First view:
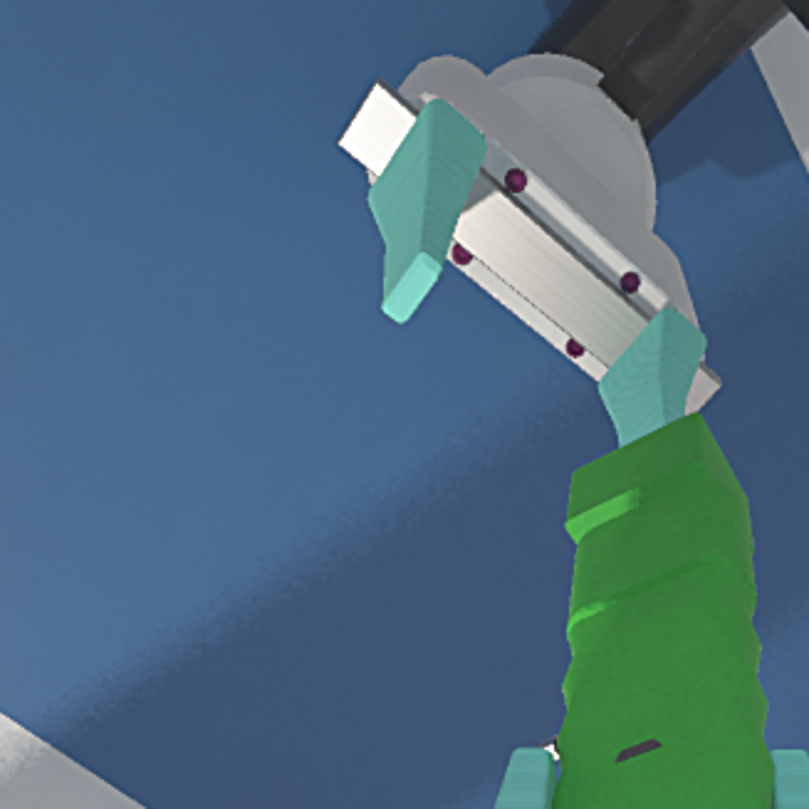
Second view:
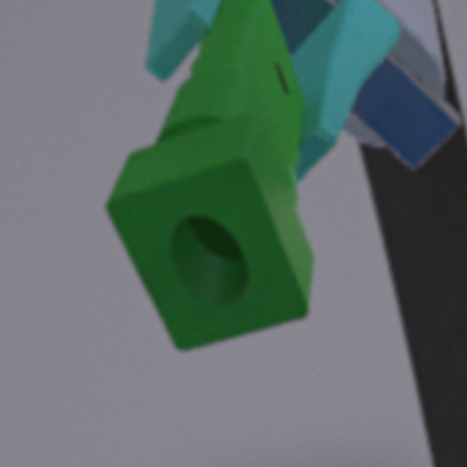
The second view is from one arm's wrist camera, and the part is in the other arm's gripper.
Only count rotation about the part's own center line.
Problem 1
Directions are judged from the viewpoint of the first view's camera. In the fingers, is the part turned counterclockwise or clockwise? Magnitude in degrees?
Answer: Counterclockwise, 29°
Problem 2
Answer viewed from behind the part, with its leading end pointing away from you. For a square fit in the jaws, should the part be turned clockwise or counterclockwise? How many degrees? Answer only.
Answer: Clockwise, 29°
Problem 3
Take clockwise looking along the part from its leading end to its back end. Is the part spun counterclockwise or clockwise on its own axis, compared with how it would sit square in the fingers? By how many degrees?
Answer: Clockwise, 29°
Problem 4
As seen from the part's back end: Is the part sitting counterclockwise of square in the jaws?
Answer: Yes
